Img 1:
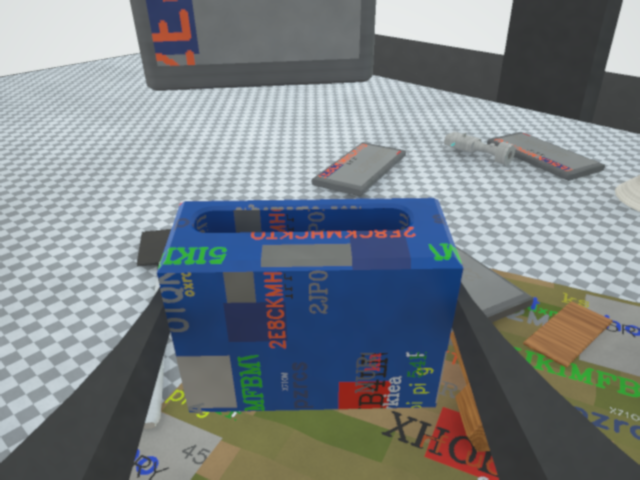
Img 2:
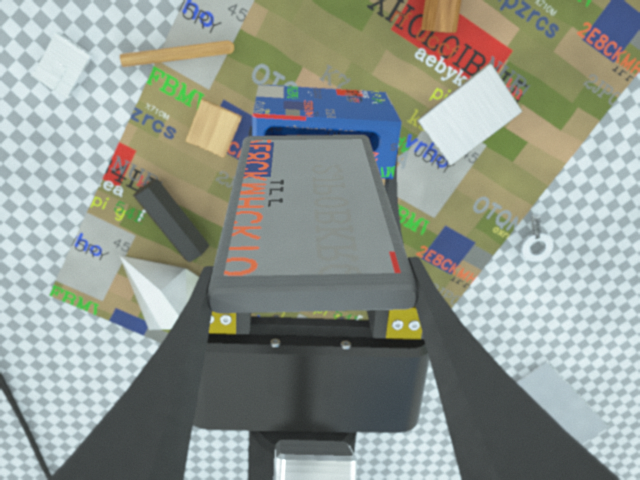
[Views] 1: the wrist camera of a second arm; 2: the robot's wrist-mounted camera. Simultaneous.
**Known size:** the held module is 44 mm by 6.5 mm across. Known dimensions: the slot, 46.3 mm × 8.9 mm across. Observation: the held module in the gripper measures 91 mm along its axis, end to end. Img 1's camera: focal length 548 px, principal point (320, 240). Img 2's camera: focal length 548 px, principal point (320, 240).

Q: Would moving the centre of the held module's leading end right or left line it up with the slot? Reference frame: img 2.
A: Right
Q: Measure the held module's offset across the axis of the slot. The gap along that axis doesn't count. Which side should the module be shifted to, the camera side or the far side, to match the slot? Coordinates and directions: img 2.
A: The far side, 9.4 mm.
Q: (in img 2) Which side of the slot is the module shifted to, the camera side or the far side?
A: The camera side, 9.4 mm.
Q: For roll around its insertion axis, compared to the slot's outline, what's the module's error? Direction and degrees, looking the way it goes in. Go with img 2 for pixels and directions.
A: Counterclockwise 4.1°
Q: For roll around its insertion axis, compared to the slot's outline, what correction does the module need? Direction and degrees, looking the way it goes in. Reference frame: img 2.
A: Clockwise 4.1°
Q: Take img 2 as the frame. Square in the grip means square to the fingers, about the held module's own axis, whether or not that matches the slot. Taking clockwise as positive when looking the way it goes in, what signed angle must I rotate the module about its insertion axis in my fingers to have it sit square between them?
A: -1.9°
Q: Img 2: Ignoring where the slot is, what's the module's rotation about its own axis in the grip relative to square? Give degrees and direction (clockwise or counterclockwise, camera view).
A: 1.9° clockwise
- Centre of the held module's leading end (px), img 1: (261, 82)
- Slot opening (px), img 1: (302, 217)
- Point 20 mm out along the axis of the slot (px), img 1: (300, 131)
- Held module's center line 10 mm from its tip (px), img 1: (257, 29)
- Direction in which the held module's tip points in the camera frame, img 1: [0.01, 0.81, 0.59]
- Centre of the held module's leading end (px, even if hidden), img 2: (306, 143)
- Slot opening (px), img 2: (322, 140)
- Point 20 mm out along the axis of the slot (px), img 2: (325, 159)
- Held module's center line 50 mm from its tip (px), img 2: (309, 209)
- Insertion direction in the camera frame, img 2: [-0.04, -0.51, 0.86]
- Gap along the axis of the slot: 2.68 cm
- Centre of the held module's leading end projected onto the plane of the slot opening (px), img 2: (304, 119)
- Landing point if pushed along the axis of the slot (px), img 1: (269, 197)
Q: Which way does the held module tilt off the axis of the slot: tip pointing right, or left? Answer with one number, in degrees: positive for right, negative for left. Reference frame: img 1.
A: +0.3
